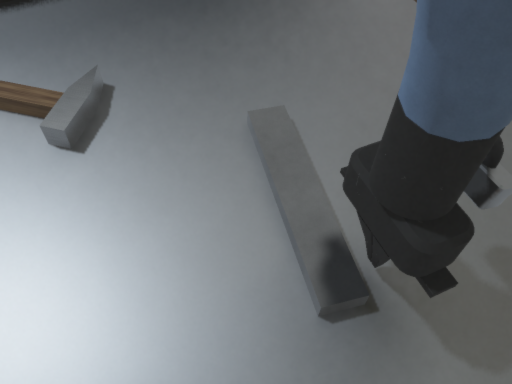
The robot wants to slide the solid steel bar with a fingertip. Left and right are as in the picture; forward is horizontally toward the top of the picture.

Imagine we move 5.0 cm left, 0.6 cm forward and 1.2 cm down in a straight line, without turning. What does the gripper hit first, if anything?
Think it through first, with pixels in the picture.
Path of the gripper's tip: [374, 261] to [310, 261]
Height above the table: 1.3 cm to 0.1 cm
After 1.3 cm, a finger hits the solid steel bar at [350, 252].
Answer: The solid steel bar
